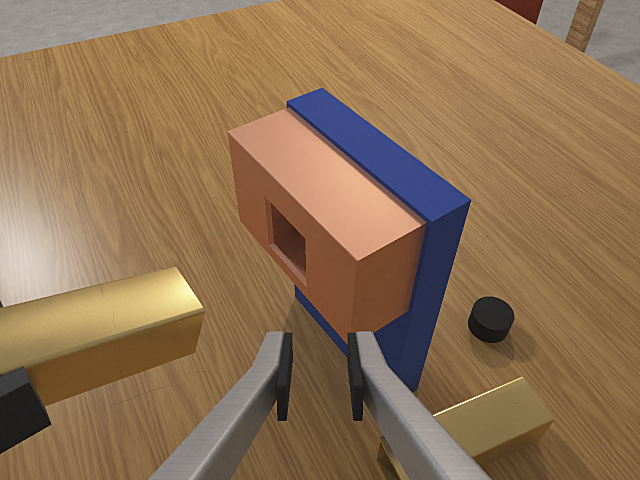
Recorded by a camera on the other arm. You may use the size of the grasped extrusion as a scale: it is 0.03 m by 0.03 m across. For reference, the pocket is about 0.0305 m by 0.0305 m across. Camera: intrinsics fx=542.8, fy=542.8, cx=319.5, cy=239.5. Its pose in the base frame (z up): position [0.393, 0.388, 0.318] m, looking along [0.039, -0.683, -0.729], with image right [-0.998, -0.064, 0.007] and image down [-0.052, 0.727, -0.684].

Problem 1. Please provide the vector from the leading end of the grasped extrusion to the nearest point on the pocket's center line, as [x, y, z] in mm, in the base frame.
[1.1, -1.3, 8.6]

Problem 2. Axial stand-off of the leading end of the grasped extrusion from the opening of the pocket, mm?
55.9 mm

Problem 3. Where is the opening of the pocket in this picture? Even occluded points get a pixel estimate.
(285, 242)

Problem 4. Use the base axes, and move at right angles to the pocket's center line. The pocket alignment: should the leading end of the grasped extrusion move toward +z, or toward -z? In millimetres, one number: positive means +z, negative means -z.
8.6

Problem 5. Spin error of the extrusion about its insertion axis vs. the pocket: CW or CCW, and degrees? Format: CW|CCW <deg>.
CW 3

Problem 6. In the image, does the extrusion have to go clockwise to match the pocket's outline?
No.

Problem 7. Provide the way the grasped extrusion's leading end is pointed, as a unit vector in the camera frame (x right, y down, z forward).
[0.76, -0.19, 0.62]

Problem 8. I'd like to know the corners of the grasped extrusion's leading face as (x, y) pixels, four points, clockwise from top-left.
(174, 263), (205, 310), (194, 355), (165, 308)

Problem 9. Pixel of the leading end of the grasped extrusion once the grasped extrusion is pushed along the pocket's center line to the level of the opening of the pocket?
(288, 256)

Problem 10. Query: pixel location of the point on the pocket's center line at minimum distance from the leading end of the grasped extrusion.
(179, 295)

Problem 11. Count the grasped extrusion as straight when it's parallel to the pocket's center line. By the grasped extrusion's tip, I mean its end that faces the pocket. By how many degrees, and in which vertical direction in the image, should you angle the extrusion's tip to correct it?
10° up

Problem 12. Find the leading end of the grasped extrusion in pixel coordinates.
(184, 309)

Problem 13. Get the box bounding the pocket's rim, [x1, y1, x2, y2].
[266, 201, 303, 282]

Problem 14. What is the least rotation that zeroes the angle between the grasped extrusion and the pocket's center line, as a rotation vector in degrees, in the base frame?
[-12, 14, -1]

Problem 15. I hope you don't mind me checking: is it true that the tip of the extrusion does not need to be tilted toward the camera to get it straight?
No

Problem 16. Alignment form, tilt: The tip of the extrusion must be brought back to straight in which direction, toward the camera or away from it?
The tip must be brought back 15° toward the camera.

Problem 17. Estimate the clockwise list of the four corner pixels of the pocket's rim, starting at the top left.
(266, 201), (302, 239), (303, 282), (270, 244)

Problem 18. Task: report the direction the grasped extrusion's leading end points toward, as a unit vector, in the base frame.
[-0.73, -0.61, -0.31]

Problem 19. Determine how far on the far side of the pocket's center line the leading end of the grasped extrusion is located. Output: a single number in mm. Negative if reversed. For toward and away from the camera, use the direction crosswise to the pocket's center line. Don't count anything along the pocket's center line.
5.7
